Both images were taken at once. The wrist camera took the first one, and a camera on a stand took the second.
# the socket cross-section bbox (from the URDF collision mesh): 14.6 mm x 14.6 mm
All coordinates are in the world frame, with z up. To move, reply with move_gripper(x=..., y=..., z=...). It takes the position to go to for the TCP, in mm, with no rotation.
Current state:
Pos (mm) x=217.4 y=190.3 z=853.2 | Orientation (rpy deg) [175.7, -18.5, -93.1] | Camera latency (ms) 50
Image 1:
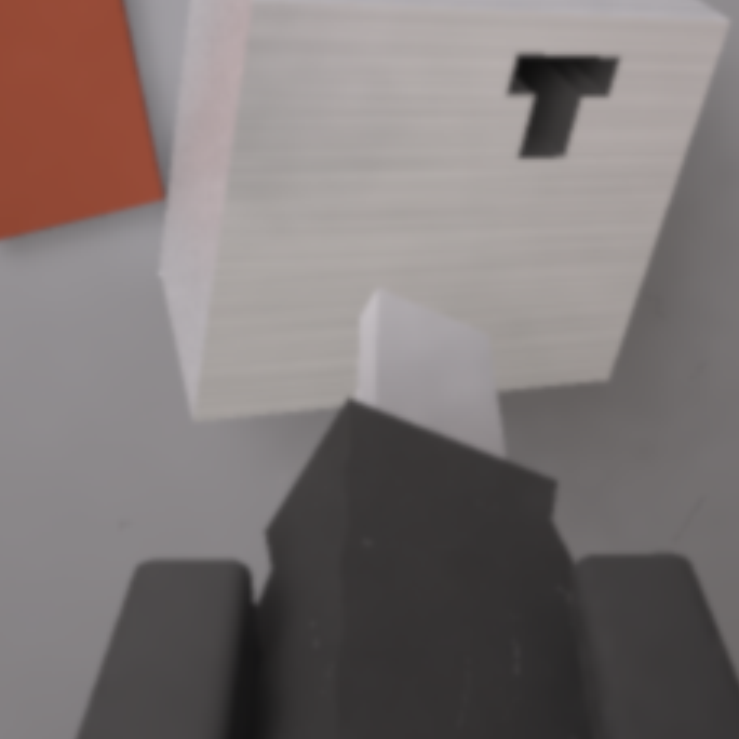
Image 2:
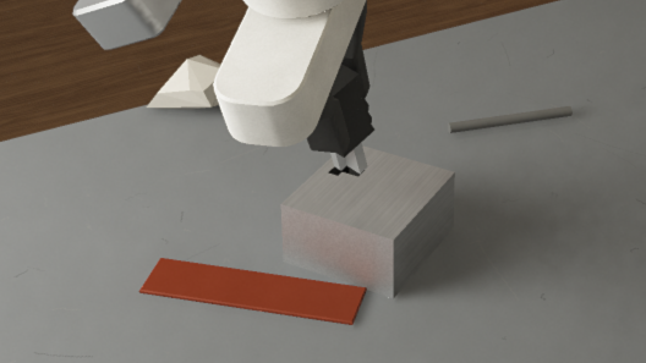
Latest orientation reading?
[175.7, -18.5, -93.1]

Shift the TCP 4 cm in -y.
move_gripper(x=217.4, y=150.3, z=853.2)

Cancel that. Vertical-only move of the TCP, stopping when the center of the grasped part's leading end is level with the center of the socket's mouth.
move_gripper(x=217.4, y=190.3, z=831.3)
